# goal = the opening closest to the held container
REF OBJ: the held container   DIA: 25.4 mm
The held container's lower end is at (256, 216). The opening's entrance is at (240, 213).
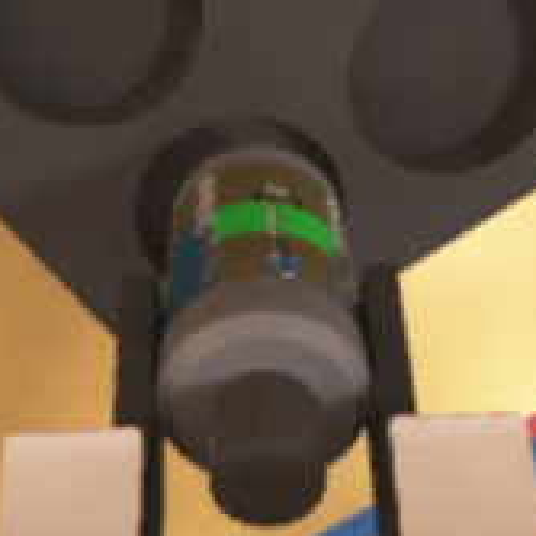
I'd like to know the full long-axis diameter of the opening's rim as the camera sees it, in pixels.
213 px
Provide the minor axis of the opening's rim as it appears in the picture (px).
185 px
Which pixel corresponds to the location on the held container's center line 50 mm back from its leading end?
(265, 422)
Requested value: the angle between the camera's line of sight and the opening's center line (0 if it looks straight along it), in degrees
29.6 deg
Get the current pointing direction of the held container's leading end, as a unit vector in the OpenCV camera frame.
[-0.03, -0.52, 0.86]
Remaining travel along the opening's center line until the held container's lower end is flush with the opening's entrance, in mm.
8.8 mm
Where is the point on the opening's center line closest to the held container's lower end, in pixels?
(246, 241)
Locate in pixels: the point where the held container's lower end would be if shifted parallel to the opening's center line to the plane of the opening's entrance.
(250, 190)
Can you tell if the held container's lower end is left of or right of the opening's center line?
Right
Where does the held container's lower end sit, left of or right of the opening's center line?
Right
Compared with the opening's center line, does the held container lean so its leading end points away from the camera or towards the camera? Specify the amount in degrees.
Away, 2.4 deg
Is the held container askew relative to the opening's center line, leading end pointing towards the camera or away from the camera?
Away
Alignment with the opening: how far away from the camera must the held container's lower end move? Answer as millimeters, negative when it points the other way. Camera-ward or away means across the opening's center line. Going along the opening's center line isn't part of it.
3.9
